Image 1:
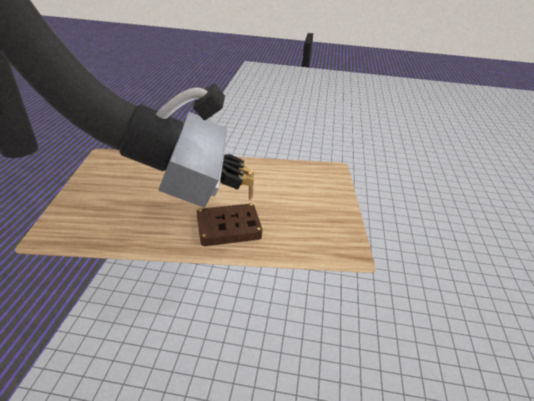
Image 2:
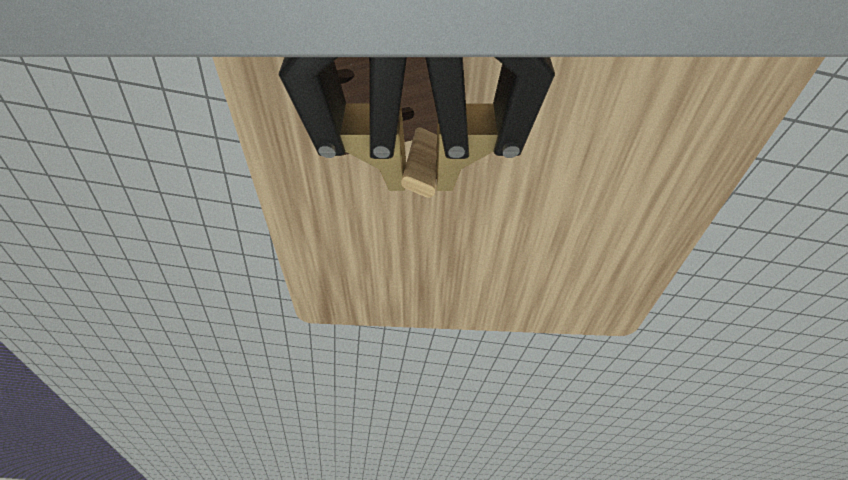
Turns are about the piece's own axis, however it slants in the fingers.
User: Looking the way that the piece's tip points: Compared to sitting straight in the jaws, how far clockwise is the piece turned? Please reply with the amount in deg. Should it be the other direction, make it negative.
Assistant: 24
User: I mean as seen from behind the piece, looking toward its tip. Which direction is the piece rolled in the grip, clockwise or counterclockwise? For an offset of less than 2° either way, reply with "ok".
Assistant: clockwise
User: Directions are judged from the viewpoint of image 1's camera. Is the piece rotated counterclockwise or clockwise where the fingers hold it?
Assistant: clockwise
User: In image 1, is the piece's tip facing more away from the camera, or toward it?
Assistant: away
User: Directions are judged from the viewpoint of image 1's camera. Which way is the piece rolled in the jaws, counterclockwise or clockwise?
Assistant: clockwise
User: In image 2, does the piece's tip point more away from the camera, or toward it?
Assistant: away
